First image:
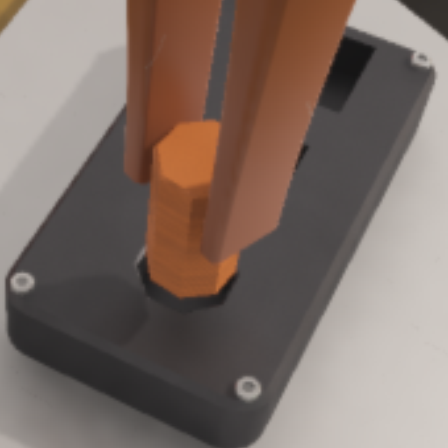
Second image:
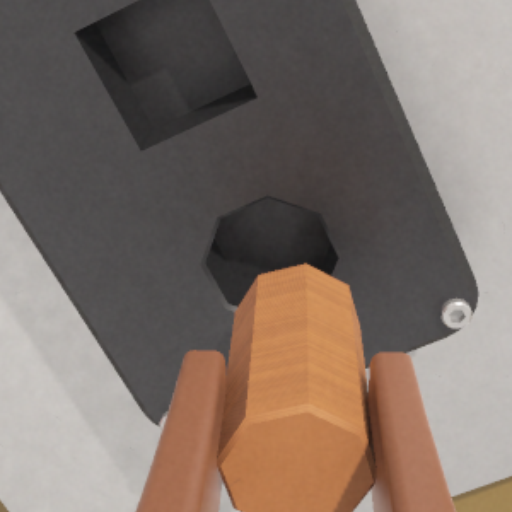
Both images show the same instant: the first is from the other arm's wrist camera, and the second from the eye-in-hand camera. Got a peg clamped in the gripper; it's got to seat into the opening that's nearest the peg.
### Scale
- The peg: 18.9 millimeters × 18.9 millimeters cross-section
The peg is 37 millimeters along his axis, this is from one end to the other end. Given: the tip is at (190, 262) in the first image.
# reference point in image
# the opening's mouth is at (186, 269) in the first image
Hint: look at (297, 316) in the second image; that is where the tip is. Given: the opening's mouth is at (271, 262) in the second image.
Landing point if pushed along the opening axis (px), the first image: (185, 291)
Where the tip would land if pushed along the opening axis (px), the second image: (298, 283)
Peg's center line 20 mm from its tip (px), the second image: (297, 390)
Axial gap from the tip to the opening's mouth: 12 mm
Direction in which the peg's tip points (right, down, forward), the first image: [0.03, 0.55, 0.83]

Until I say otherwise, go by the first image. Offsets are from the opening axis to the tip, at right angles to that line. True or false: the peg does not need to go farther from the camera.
False

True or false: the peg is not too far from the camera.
True

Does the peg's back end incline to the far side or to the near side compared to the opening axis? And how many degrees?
Near side, 1°

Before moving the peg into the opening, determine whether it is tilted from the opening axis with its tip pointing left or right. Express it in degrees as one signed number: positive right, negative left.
1

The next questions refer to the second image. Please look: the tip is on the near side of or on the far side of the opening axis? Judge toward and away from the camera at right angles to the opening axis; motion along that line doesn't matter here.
Far side
